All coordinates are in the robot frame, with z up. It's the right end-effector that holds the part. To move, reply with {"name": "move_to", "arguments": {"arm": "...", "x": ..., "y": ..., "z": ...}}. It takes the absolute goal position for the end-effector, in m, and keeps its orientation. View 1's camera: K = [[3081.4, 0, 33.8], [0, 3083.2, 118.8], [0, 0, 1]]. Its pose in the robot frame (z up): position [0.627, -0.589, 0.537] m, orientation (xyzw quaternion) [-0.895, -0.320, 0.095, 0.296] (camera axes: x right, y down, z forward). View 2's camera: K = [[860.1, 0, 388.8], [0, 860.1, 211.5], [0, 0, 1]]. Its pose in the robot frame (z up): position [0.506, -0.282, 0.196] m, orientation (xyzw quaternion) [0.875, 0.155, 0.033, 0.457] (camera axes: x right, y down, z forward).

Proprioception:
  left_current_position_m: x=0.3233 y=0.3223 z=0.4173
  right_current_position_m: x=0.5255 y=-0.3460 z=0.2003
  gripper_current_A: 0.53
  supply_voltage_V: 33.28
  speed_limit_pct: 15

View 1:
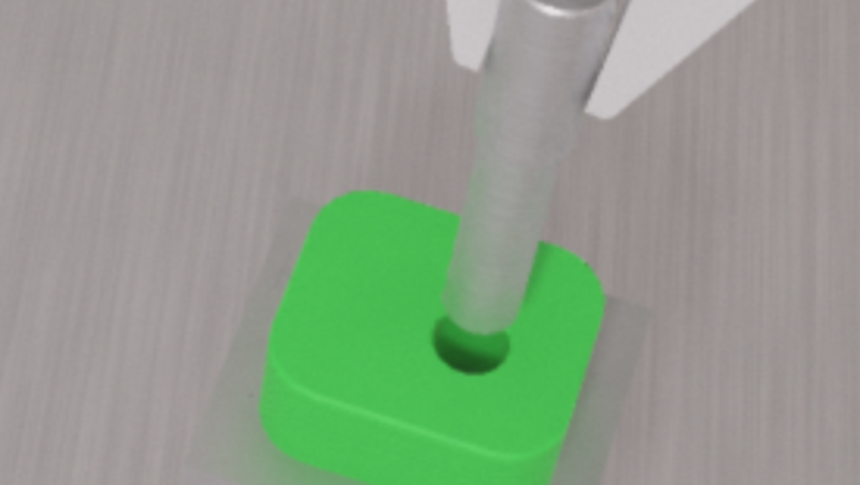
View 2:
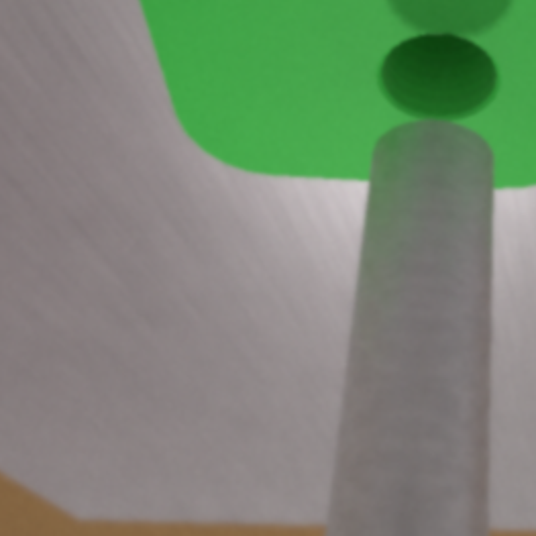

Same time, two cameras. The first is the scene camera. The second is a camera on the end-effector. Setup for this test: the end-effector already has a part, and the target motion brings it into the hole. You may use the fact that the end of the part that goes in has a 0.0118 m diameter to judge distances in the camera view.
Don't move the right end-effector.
{"name": "move_to", "arguments": {"arm": "right", "x": 0.5255, "y": -0.3460, "z": 0.2003}}
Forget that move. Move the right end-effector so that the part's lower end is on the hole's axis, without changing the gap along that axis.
{"name": "move_to", "arguments": {"arm": "right", "x": 0.5255, "y": -0.3461, "z": 0.2003}}
